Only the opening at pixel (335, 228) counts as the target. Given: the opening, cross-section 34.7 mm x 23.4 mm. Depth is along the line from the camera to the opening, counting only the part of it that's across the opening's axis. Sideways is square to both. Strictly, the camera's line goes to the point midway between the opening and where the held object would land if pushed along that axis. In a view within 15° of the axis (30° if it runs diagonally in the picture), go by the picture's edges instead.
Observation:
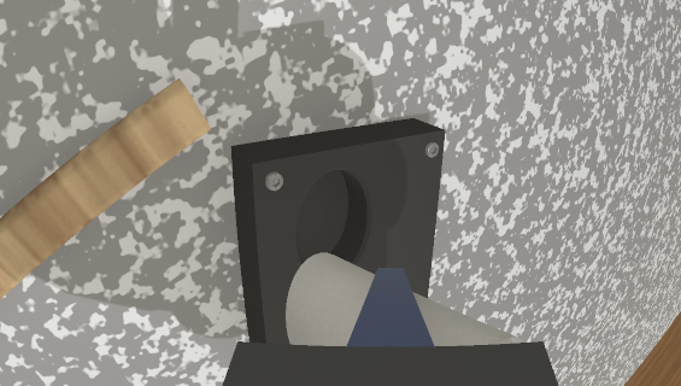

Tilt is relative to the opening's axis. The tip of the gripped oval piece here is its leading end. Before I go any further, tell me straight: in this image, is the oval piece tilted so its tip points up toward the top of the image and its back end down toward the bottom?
No

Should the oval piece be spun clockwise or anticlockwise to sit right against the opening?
clockwise

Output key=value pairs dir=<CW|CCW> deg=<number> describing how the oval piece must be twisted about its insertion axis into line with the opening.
dir=CW deg=4

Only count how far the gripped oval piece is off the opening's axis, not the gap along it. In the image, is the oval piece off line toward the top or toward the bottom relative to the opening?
Toward the bottom

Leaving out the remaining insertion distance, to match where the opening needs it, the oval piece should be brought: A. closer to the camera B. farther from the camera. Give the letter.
B
